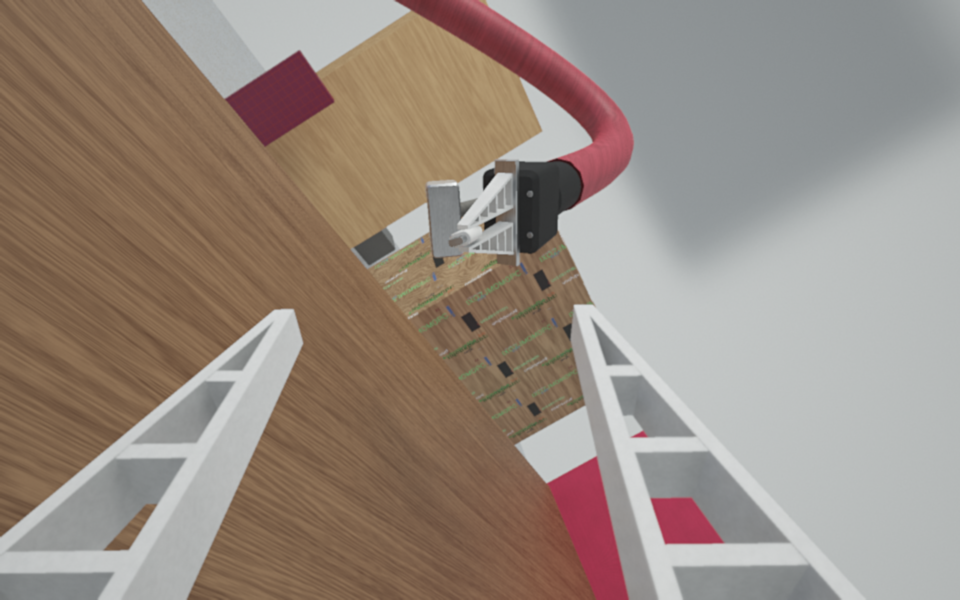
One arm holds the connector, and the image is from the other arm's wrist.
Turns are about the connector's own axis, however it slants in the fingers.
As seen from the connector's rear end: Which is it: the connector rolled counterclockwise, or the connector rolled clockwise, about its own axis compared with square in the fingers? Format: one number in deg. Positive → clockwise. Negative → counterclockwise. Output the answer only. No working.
18
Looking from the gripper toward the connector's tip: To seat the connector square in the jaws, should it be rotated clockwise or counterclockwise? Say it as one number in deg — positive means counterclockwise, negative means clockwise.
18
